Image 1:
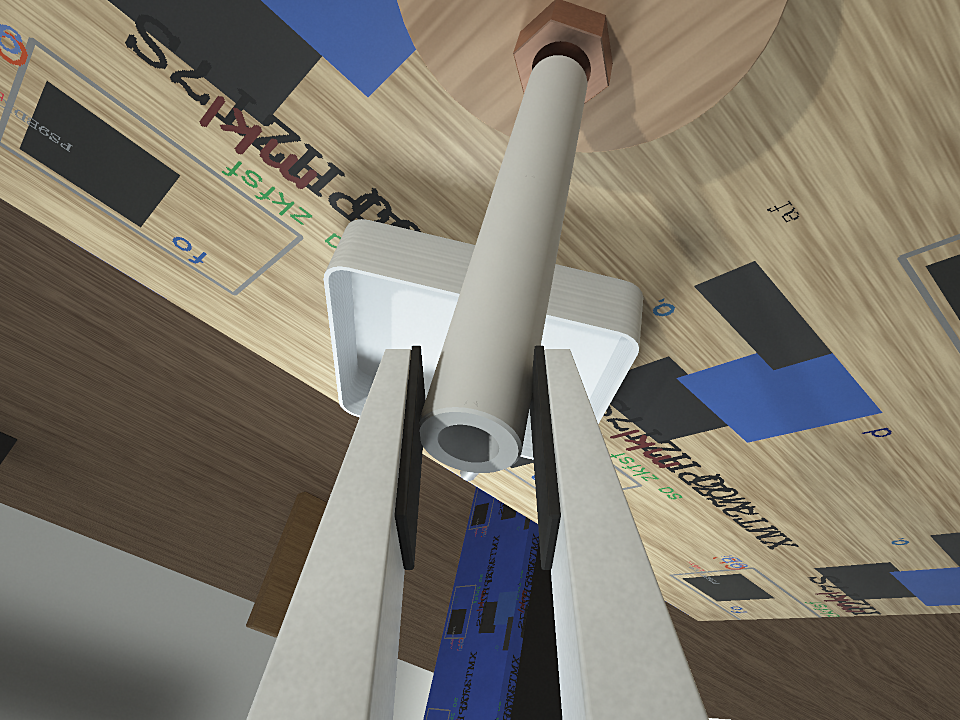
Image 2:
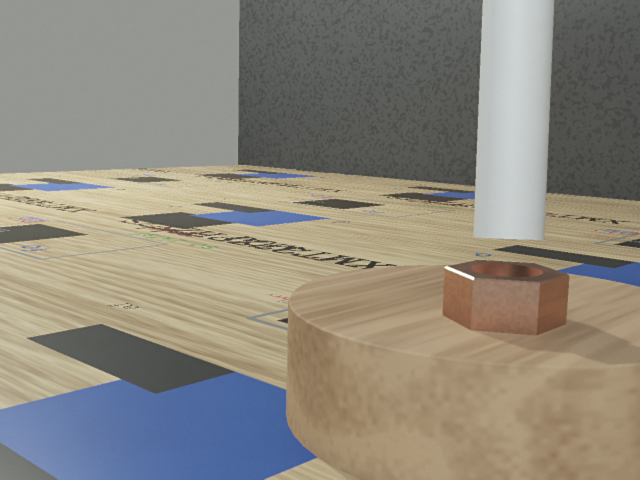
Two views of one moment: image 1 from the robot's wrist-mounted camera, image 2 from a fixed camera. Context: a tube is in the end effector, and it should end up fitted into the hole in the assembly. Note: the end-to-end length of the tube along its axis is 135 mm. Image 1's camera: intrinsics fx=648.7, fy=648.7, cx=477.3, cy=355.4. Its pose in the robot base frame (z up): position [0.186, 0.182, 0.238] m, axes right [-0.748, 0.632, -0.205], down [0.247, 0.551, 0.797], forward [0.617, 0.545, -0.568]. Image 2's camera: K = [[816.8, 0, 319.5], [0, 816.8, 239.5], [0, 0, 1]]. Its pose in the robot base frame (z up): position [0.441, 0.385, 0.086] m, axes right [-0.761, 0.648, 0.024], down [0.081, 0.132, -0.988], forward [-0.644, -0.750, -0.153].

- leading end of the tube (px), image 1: (557, 85)
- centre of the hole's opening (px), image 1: (561, 70)
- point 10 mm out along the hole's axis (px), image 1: (556, 88)
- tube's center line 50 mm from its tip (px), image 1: (536, 172)
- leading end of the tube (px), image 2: (508, 238)
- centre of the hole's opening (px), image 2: (506, 270)
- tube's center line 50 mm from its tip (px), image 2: (516, 43)
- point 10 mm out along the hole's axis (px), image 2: (508, 231)
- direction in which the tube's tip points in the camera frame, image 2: [-0.04, 1.00, 0.03]
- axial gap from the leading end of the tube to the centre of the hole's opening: 8 mm
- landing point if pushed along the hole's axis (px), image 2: (506, 270)
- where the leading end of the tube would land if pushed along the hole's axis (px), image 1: (561, 70)

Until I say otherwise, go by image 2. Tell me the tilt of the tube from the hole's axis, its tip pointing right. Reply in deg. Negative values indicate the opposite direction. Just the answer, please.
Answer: 1.1

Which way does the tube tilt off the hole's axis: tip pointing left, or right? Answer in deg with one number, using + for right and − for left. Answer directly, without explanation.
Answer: 1.1

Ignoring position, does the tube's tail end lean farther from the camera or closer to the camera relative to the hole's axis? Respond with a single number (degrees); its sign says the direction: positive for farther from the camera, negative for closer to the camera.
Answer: 7.3

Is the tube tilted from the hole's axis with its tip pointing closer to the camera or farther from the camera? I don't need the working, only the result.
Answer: closer
